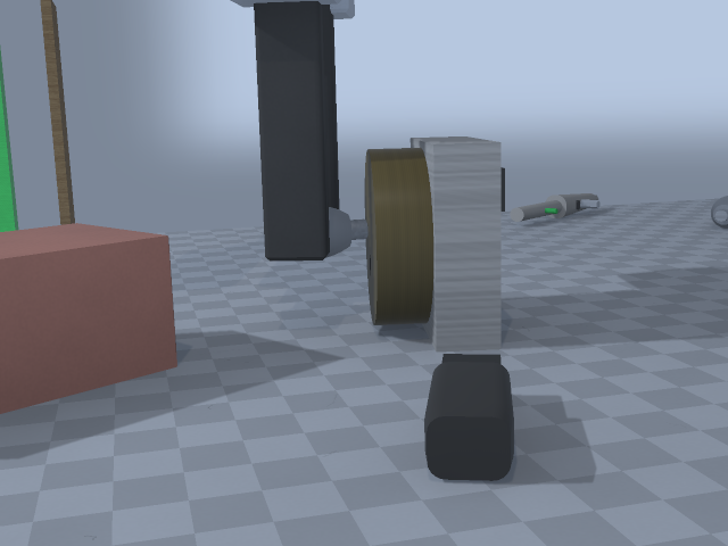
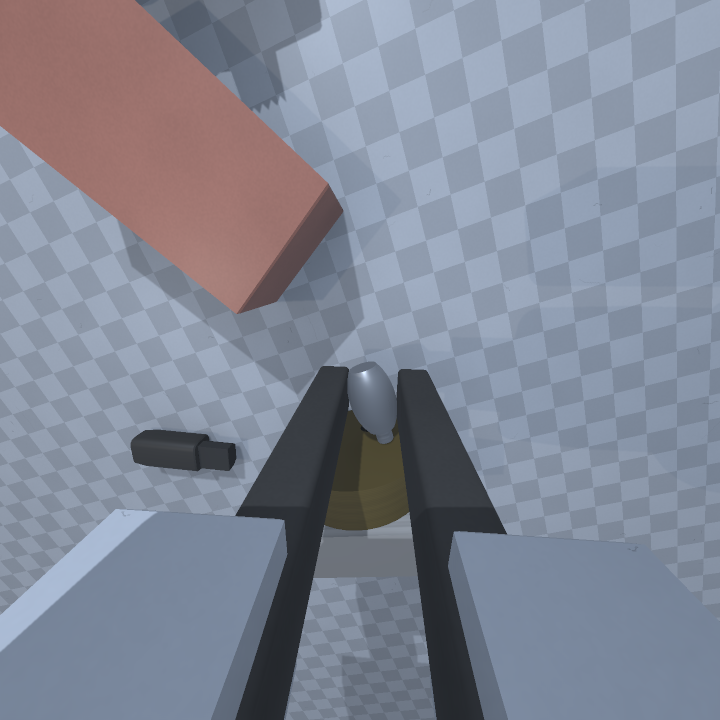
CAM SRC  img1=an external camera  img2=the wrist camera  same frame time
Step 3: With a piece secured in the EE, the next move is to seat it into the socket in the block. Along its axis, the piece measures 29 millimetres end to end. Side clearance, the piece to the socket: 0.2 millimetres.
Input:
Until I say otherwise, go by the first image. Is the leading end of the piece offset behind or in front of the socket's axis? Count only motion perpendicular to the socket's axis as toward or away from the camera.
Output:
behind

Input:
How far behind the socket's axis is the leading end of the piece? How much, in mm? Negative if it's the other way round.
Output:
+5.3

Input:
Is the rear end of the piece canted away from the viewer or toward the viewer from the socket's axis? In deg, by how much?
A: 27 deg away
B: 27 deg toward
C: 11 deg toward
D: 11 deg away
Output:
C

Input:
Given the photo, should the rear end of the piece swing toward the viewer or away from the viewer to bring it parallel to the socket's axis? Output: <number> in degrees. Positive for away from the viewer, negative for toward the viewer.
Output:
+11
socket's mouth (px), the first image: (370, 265)
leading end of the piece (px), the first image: (365, 229)
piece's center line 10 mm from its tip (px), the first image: (333, 231)
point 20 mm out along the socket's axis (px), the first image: (302, 268)
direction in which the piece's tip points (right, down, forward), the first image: [0.97, -0.08, 0.23]
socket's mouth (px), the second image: (368, 427)
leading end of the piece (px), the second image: (385, 439)
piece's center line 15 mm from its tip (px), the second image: (374, 403)
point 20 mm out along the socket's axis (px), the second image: (362, 382)
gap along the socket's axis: 0.7 mm
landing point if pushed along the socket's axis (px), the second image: (385, 440)
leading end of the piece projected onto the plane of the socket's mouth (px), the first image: (367, 228)
